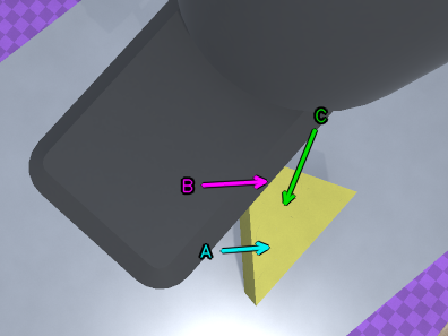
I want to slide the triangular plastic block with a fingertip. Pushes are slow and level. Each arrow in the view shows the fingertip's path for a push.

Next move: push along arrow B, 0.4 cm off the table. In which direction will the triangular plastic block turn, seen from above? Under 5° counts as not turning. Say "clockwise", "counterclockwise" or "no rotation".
clockwise

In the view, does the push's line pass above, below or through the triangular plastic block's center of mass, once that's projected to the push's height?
Above it

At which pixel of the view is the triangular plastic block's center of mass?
(277, 215)

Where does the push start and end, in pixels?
From (203, 185) to (264, 181)
